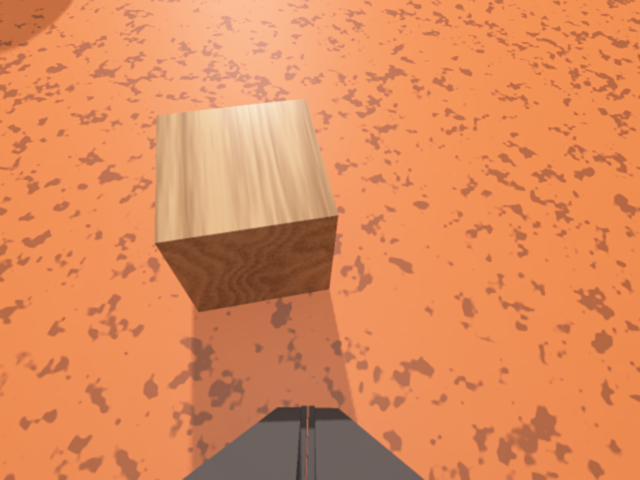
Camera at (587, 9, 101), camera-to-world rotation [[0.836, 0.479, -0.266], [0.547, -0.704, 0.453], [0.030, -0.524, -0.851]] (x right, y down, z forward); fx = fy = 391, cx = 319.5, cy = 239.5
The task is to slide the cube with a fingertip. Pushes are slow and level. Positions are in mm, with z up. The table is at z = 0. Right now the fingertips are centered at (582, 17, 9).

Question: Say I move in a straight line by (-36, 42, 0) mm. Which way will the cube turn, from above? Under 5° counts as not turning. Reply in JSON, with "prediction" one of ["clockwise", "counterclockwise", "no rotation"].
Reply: {"prediction": "counterclockwise"}
